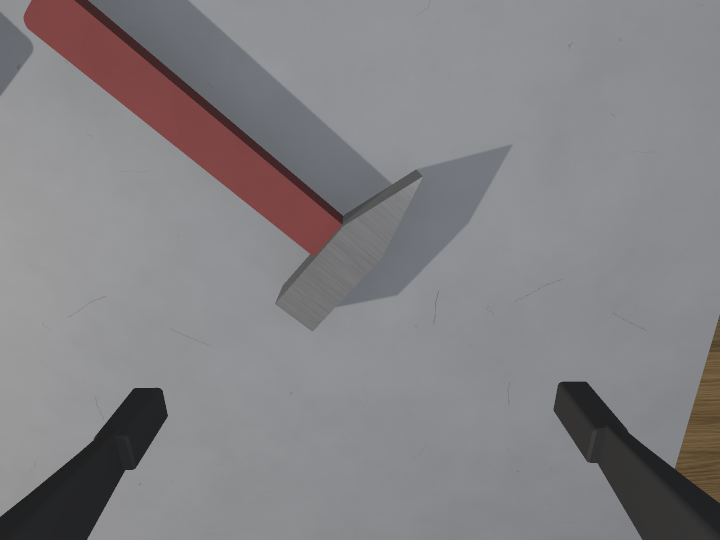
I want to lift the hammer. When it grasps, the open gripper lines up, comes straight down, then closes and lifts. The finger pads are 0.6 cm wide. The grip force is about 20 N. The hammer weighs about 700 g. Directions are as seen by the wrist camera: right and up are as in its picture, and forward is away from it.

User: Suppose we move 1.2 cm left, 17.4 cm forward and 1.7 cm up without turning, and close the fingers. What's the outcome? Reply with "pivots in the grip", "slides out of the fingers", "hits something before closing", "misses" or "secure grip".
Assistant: pivots in the grip

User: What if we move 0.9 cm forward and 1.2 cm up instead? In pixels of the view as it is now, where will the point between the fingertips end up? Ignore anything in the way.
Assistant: (360, 342)

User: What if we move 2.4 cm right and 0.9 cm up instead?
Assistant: (459, 361)

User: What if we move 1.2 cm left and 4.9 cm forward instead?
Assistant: (328, 357)

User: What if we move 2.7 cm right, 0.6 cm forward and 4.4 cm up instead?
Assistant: (466, 218)

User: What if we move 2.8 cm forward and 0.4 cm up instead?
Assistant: (360, 359)

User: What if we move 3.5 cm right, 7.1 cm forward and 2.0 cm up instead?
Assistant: (445, 296)

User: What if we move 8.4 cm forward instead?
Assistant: (360, 340)
